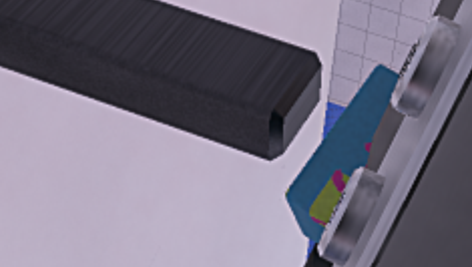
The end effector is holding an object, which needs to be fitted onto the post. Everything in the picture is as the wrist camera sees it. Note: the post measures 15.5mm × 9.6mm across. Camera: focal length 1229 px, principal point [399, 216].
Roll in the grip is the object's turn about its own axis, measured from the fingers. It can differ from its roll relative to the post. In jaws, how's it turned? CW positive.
+28.2°
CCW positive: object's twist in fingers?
-28.2°
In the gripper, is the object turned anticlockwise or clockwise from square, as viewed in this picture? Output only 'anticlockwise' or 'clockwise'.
clockwise
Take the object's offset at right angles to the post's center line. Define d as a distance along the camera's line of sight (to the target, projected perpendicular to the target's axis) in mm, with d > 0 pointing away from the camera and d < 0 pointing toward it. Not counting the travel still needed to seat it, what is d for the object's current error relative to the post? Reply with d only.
-6.4
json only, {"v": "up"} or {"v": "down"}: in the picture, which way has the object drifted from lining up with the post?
{"v": "down"}
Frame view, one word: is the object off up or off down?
down
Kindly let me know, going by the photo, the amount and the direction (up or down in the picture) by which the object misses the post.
Down, 3.7 mm
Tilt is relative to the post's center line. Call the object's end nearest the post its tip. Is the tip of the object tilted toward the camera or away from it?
away
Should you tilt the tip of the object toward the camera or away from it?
toward
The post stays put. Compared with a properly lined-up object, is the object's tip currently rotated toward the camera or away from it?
The tip is rotated 5.1° away from the camera.
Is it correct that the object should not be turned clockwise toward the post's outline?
No
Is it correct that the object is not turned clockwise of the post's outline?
Yes
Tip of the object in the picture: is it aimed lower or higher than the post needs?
higher
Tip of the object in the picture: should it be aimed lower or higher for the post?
lower
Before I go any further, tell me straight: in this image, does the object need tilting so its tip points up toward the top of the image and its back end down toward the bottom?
No
